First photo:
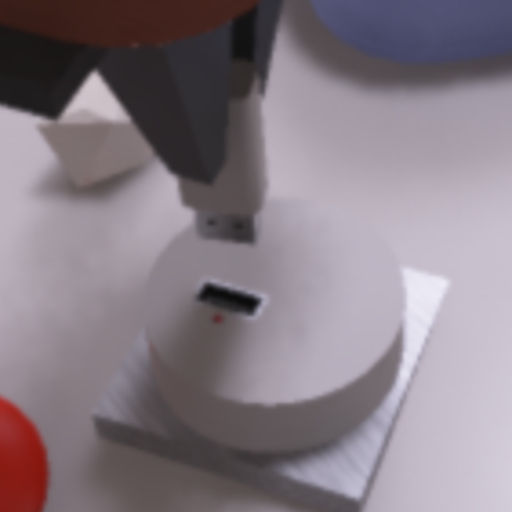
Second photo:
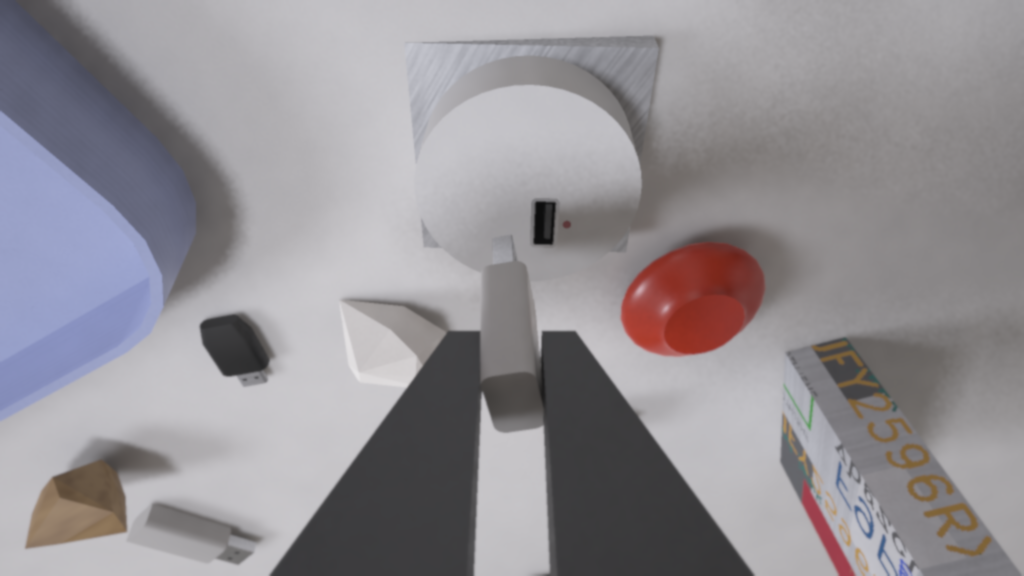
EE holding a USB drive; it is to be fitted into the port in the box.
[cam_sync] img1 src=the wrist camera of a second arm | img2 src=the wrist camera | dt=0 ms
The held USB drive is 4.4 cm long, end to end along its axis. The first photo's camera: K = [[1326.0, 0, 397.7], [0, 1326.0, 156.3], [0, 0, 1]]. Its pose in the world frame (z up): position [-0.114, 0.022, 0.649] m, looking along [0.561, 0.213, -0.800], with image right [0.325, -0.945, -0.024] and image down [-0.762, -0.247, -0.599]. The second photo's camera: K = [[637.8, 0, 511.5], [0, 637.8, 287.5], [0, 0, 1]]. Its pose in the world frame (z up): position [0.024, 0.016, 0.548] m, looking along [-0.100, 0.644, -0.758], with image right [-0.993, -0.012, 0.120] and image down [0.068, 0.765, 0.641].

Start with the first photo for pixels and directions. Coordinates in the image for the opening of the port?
[229, 298]
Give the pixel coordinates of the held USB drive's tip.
[229, 233]
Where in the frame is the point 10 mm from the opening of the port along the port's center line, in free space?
[226, 266]
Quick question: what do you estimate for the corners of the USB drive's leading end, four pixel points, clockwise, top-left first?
[202, 220], [262, 227], [257, 245], [197, 238]
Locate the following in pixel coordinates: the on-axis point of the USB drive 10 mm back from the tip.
[225, 200]
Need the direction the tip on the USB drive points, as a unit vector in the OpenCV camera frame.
[-0.02, 0.66, 0.75]
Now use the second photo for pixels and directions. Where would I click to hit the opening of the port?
[544, 223]
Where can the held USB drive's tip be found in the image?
[507, 256]
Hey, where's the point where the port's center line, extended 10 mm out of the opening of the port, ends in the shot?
[545, 248]
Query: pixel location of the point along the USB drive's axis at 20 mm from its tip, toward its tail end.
[509, 314]
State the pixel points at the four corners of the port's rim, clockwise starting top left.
[534, 200], [556, 201], [553, 245], [532, 244]
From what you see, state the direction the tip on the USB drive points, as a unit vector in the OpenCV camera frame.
[-0.03, -0.63, 0.77]
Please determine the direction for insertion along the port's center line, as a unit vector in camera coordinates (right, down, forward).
[0.02, -0.64, 0.76]
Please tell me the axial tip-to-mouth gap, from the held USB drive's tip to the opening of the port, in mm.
9.2
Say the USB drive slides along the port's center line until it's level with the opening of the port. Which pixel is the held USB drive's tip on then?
[508, 233]
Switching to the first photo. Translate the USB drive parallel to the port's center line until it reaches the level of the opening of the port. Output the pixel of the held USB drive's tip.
[232, 263]
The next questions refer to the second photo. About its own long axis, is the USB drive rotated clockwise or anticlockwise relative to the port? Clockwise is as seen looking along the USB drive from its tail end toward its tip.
Anticlockwise
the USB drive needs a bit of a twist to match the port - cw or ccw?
cw
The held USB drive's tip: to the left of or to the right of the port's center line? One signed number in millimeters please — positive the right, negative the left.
-8.6
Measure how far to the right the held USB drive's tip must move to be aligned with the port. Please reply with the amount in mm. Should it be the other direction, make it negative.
8.6
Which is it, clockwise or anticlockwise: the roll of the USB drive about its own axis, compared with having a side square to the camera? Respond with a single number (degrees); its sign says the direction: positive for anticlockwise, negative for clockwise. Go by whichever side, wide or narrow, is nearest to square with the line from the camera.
9
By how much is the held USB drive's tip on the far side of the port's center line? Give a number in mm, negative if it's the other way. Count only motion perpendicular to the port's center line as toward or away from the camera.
2.9
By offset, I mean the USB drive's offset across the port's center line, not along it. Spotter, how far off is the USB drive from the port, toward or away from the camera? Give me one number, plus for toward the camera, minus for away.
-2.9 mm
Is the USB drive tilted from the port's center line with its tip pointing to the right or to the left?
Left
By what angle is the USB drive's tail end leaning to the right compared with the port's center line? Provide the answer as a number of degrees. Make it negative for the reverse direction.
3
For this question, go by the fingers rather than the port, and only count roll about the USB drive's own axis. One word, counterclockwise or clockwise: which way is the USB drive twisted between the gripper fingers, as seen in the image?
counterclockwise
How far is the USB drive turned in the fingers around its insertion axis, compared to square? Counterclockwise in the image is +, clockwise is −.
10°
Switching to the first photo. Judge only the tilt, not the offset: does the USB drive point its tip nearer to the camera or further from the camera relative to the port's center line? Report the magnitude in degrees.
3 degrees further
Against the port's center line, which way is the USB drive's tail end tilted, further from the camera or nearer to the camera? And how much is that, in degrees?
3 degrees nearer
